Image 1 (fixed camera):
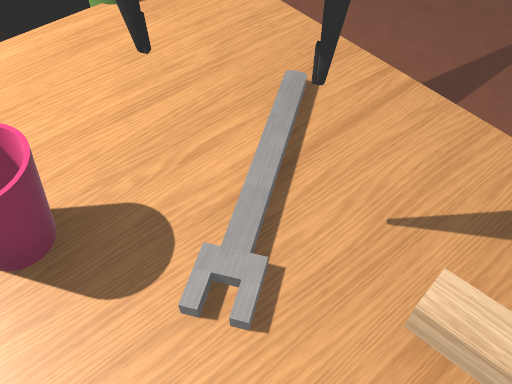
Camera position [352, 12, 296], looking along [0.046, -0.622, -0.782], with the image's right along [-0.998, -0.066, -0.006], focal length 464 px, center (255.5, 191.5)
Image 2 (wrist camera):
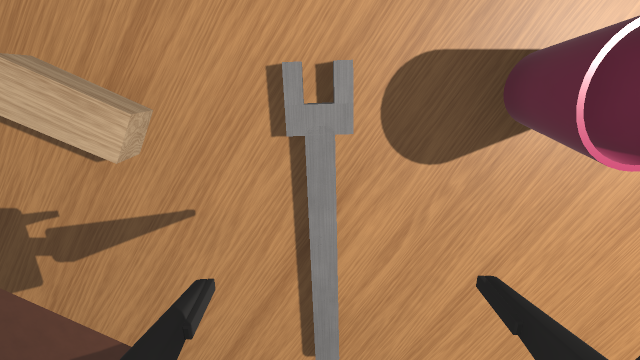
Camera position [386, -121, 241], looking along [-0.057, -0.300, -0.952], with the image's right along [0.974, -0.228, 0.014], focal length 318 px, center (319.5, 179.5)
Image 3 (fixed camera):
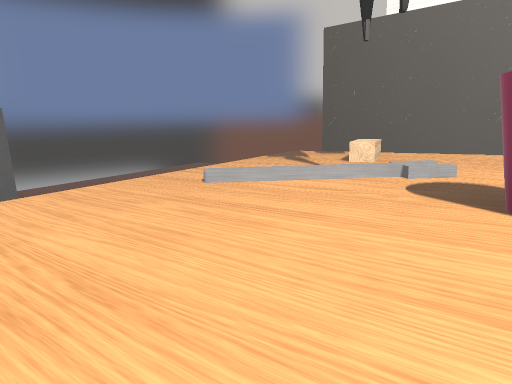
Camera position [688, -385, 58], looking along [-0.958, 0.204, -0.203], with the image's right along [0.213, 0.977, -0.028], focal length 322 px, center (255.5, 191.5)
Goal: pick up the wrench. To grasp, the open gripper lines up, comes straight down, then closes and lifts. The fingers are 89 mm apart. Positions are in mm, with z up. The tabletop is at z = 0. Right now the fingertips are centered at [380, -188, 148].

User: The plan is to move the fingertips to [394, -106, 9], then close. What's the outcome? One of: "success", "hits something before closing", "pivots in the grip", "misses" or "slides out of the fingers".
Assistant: misses
